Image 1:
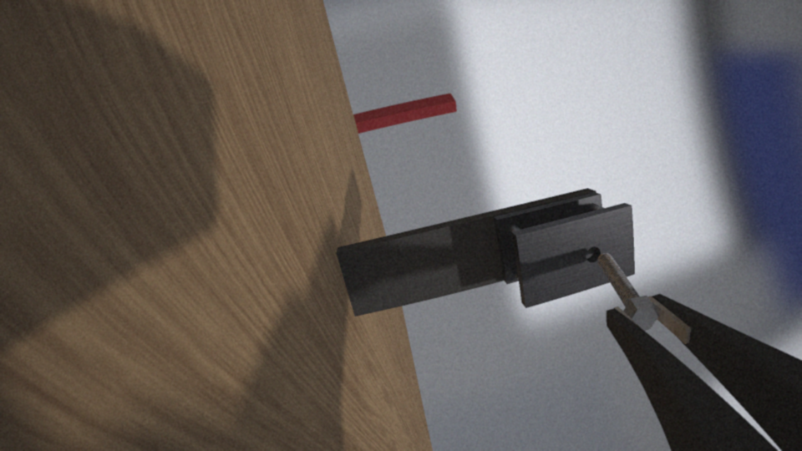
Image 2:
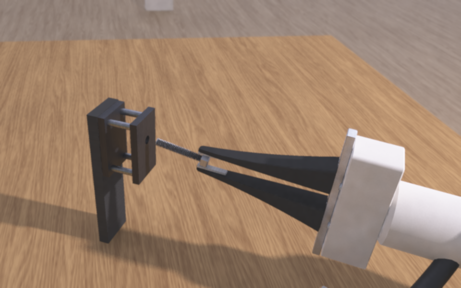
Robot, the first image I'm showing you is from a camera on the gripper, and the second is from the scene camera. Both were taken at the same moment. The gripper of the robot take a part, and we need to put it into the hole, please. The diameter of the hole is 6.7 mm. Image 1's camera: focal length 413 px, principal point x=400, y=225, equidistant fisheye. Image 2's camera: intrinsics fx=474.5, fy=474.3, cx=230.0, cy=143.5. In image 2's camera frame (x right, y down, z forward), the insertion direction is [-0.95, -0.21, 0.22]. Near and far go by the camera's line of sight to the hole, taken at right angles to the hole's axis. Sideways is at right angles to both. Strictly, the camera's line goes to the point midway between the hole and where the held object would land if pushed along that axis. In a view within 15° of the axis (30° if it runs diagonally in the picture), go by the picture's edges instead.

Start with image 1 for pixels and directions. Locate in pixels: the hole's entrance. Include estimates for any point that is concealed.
x=593, y=254
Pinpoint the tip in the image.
x=604, y=259
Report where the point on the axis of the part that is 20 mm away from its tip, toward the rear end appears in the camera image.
x=621, y=285
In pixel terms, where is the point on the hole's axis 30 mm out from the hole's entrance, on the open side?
x=635, y=282
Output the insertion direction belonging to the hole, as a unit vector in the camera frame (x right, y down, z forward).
[-0.06, -0.24, 0.97]
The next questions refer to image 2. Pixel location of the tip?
x=156, y=141
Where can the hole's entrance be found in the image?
x=147, y=139
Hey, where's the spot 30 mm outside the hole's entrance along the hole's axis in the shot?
x=184, y=148
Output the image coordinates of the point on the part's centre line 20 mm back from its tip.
x=181, y=151
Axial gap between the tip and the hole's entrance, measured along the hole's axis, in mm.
7.8 mm
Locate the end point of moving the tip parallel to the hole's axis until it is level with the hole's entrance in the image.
x=146, y=139
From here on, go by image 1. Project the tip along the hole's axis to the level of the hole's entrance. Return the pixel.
x=594, y=253
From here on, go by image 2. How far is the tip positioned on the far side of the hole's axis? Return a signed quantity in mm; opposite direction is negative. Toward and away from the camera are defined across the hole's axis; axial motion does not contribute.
-0.7
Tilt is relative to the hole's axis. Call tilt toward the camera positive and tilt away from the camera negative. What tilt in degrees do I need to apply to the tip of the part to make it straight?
-11°
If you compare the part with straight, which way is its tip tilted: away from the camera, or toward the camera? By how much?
Toward the camera, 11 degrees
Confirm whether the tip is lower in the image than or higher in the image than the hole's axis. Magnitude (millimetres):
0.3 mm higher
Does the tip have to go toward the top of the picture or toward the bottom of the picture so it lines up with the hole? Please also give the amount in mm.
0.3 mm down
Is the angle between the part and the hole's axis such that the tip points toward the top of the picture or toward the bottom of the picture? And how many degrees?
8° up
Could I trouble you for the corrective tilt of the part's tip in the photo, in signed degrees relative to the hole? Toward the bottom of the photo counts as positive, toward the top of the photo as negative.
+8°
